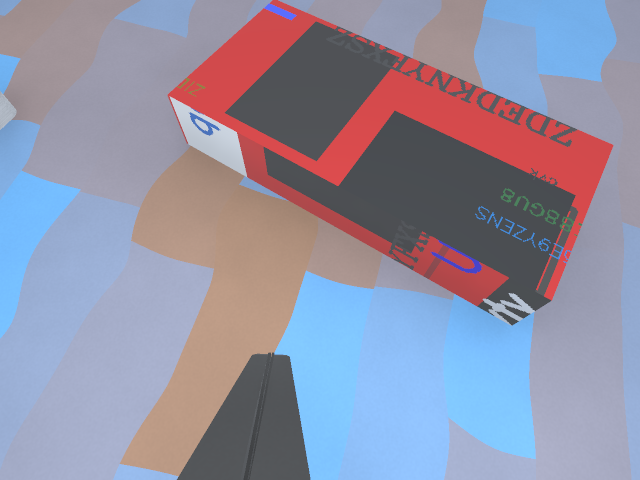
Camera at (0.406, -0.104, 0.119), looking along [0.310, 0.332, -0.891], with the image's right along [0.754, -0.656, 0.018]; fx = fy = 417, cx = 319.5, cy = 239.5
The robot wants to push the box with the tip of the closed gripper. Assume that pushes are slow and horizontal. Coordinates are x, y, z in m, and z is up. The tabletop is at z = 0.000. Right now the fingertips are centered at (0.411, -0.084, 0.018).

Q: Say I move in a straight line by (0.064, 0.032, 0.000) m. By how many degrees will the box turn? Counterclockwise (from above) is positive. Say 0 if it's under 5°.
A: 0

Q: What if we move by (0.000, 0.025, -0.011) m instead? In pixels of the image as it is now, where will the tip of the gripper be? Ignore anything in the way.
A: (218, 298)
